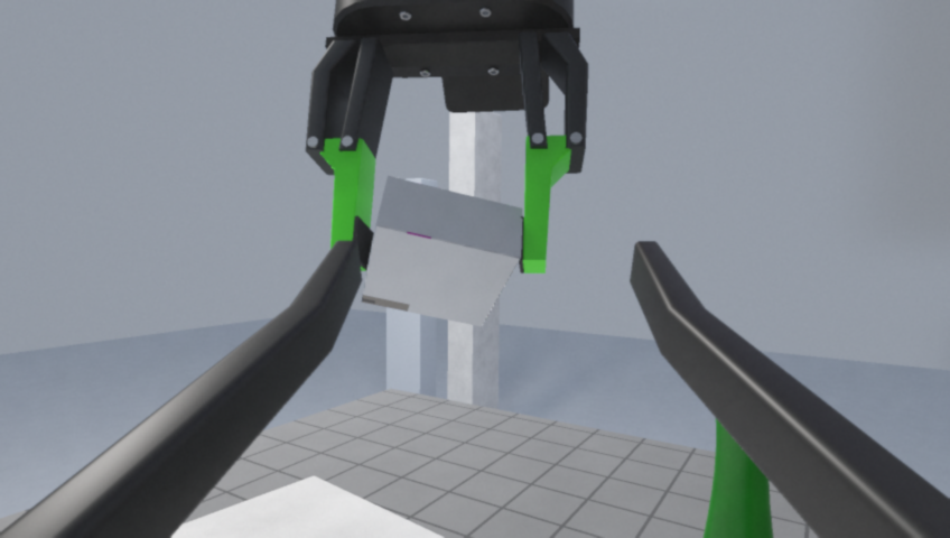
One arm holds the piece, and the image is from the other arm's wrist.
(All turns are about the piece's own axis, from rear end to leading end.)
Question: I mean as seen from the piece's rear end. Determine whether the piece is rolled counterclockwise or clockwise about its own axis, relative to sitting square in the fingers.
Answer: counterclockwise
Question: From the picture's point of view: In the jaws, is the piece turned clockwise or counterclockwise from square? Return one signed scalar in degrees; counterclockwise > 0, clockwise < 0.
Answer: -20
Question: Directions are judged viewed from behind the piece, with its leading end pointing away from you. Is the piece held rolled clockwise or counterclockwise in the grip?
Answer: counterclockwise
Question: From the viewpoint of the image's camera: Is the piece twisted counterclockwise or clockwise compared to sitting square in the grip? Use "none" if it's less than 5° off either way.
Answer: clockwise
